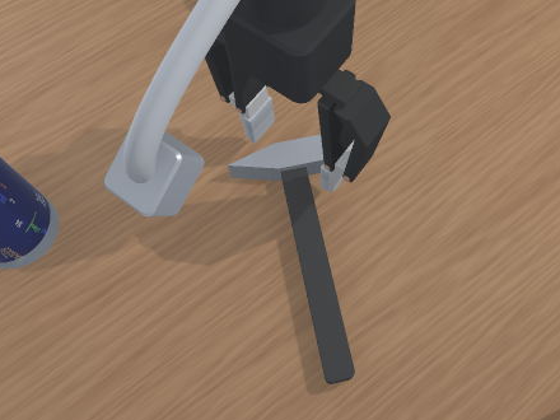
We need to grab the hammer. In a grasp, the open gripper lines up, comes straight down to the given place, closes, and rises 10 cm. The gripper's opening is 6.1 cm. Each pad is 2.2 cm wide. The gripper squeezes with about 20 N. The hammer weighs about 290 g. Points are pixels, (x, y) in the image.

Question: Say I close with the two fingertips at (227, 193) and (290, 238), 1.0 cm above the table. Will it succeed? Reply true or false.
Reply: false
